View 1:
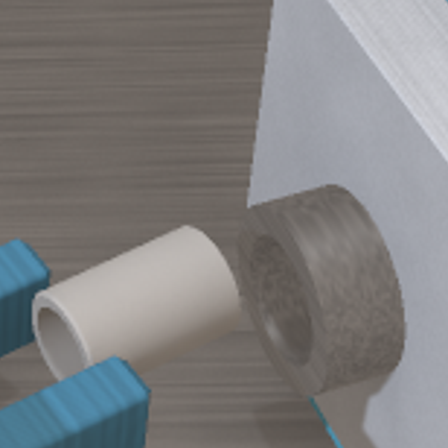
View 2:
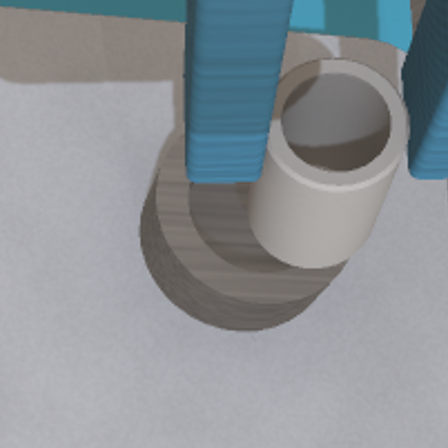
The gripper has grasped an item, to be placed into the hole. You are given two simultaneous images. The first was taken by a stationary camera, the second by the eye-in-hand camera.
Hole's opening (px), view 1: (280, 300)
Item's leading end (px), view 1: (206, 279)
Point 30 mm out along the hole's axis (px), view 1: (95, 353)
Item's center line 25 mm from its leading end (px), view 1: (64, 345)
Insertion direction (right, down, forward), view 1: [0.95, -0.25, 0.17]
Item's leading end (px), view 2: (311, 208)
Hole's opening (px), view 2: (259, 204)
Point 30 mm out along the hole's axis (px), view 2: (325, 106)
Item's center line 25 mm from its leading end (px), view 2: (335, 124)
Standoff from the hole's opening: 10.8 mm
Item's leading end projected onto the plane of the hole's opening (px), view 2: (287, 238)
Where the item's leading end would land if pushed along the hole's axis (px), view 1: (272, 260)
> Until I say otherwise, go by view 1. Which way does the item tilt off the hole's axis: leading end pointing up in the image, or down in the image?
Up
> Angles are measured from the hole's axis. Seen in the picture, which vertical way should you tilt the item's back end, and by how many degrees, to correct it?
Up, 9°
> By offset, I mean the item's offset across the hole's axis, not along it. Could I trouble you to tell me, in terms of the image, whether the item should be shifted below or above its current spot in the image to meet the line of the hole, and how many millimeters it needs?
Below, 6.1 mm
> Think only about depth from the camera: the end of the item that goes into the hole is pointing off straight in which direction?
Away from the camera
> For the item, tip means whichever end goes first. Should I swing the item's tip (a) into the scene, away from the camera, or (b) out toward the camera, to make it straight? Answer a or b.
b
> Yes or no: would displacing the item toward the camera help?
No
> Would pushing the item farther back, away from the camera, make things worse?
No
